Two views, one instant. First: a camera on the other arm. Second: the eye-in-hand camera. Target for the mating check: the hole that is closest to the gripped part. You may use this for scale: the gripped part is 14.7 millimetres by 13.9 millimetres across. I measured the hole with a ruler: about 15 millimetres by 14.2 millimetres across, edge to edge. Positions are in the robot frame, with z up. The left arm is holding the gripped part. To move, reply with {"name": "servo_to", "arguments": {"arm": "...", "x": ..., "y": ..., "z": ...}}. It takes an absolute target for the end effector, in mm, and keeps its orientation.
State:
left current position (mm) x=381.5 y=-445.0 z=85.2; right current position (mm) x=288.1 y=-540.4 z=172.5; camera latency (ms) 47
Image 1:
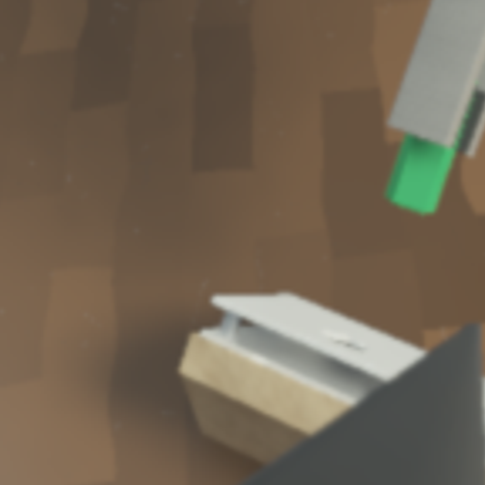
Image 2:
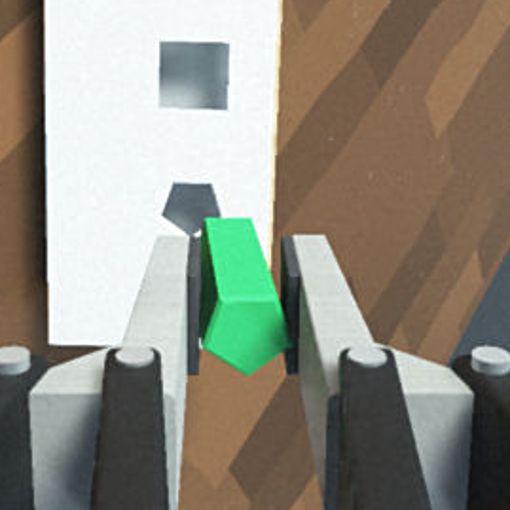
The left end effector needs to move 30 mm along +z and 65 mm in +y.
{"name": "servo_to", "arguments": {"arm": "left", "x": 381.5, "y": -380.0, "z": 115.2}}
